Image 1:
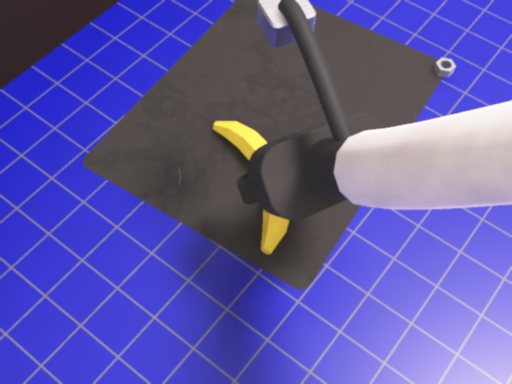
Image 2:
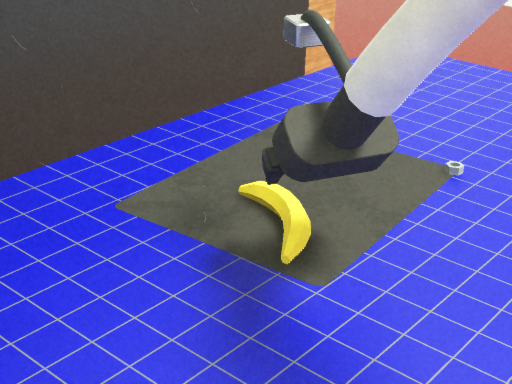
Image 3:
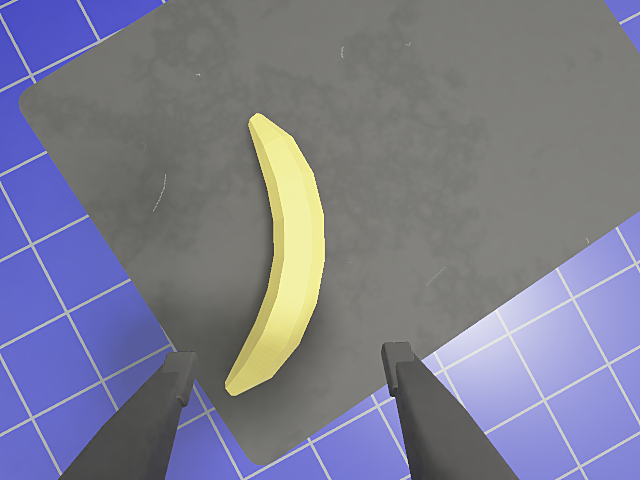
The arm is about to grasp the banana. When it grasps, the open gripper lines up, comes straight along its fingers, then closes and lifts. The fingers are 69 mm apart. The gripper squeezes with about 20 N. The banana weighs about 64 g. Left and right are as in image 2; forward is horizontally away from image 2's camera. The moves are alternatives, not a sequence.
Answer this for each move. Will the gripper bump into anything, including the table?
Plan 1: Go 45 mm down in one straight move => No
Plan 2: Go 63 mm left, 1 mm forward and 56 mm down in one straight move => Yes
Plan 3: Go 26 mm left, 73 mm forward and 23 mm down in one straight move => No
